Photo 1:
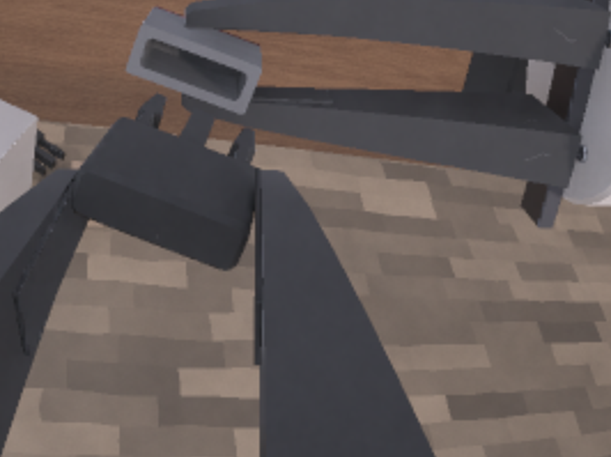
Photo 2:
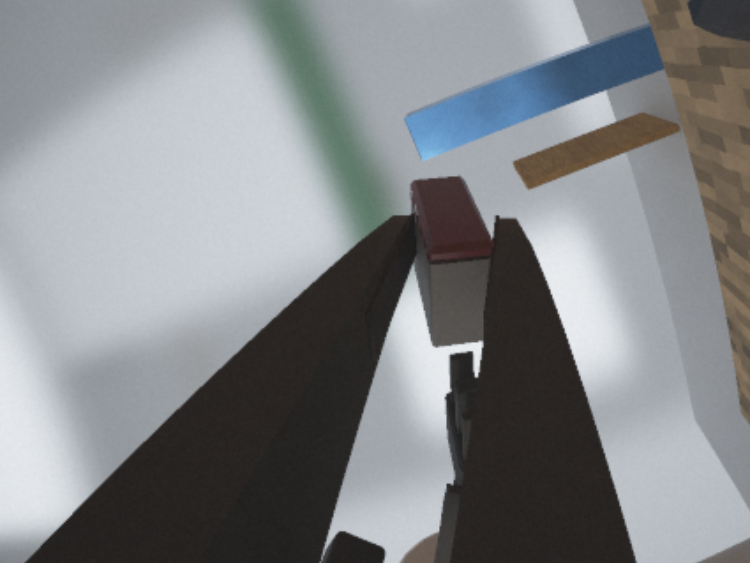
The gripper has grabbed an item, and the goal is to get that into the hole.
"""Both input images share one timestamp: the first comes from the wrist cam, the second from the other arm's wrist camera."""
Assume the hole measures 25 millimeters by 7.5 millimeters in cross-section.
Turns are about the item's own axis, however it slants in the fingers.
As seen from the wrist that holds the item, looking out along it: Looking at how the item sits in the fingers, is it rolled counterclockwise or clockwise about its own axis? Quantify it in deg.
20° clockwise
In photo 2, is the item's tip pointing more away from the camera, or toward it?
Toward
